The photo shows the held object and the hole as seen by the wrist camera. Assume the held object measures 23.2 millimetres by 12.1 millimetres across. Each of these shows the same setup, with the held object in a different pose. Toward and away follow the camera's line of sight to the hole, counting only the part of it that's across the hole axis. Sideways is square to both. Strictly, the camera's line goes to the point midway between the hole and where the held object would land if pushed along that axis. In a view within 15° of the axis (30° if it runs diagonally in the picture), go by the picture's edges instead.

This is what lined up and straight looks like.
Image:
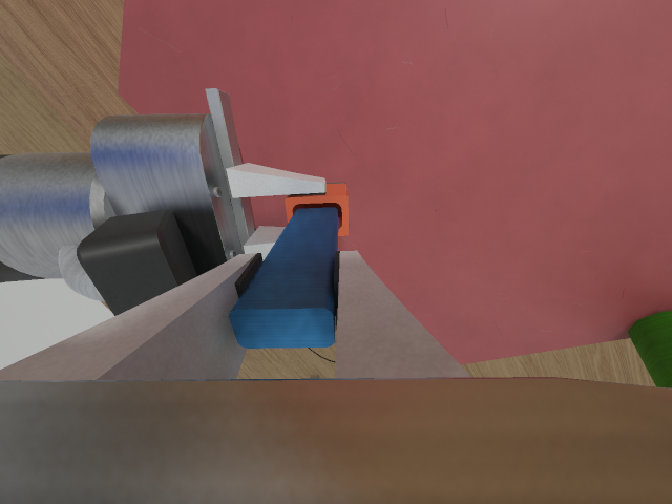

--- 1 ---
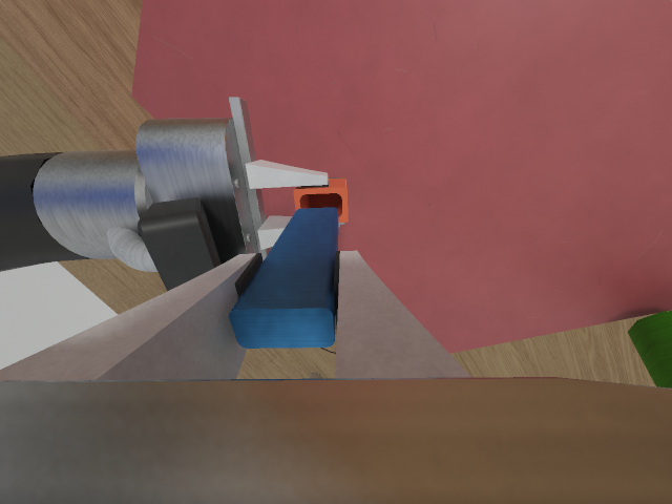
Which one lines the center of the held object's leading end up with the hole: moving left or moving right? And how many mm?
Right, 0.1 mm
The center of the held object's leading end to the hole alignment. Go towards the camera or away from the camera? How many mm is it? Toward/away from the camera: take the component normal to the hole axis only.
Towards, 0.2 mm
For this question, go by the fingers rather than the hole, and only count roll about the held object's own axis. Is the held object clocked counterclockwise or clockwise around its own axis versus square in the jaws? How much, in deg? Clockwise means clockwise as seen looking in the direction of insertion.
0°
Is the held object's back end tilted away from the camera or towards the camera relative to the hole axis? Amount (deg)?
0°
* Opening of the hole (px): [321, 206]

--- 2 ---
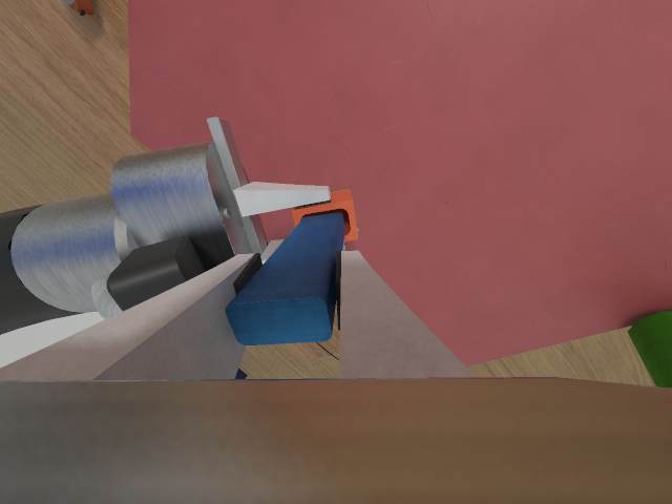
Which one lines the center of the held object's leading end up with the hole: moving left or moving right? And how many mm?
Right, 1.0 mm
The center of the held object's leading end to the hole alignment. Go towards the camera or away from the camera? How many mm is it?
Away, 0.3 mm
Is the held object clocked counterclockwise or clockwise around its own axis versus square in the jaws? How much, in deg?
Counterclockwise, 6°
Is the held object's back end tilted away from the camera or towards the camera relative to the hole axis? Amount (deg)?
Towards, 2°
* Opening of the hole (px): [325, 225]

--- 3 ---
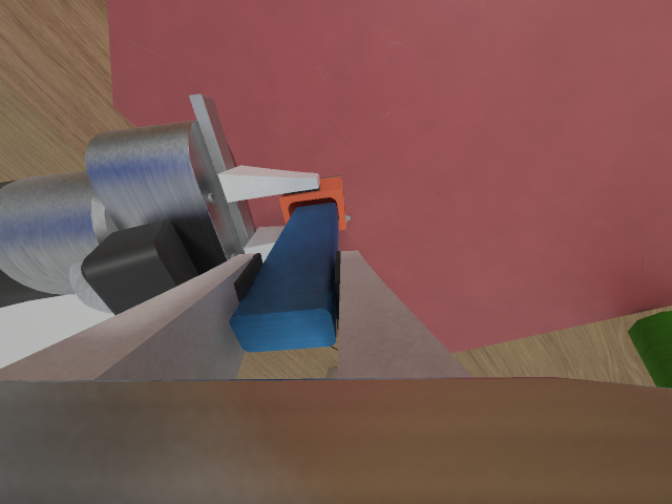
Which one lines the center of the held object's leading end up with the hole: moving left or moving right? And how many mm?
Left, 1.8 mm
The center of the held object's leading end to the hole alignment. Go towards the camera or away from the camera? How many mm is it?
Away, 0.6 mm
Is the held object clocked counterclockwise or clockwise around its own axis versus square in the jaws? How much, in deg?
Counterclockwise, 5°
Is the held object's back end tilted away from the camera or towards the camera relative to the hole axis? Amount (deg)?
0°
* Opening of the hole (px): [313, 214]

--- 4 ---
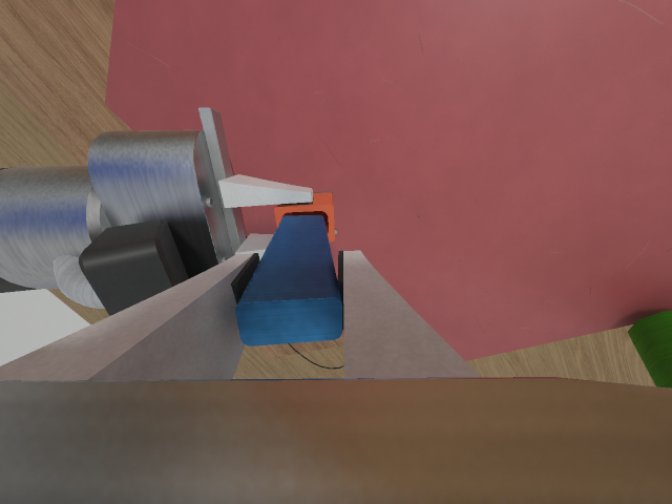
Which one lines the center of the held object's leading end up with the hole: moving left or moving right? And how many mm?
Right, 1.0 mm
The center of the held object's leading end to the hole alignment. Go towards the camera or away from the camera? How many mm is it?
Away, 2.0 mm
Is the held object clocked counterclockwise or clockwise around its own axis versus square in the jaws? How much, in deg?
Clockwise, 2°
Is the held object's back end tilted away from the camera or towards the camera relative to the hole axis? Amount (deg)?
Towards, 4°
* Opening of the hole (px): [305, 225]
